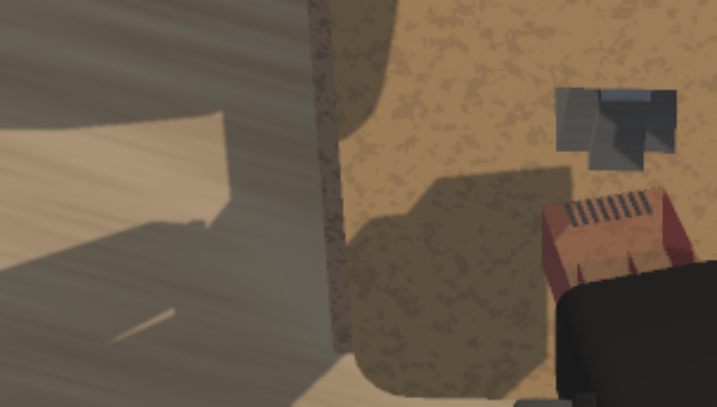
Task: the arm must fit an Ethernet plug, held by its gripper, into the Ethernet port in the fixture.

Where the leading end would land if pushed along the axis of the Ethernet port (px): (615, 141)

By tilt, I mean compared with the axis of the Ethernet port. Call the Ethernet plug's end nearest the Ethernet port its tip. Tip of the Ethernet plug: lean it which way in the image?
Right

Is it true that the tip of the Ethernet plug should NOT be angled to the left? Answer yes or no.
yes
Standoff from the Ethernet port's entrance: 15.3 mm
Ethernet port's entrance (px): (615, 120)
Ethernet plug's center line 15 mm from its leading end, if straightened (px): (586, 322)
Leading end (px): (602, 224)
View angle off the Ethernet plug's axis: 39 degrees

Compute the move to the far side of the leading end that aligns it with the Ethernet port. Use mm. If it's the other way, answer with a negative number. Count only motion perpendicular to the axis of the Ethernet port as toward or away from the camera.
-2.4

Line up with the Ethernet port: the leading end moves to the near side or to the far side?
Near side

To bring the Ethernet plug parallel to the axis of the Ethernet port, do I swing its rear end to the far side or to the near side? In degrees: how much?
1 degree to the near side
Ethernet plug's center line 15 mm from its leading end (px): (645, 327)
